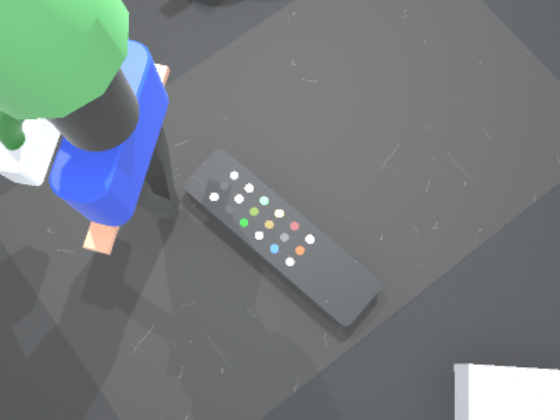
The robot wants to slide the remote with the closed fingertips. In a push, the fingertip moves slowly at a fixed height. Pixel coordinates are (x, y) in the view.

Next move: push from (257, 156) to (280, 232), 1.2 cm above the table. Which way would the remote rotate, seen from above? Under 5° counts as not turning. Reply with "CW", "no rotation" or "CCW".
CCW
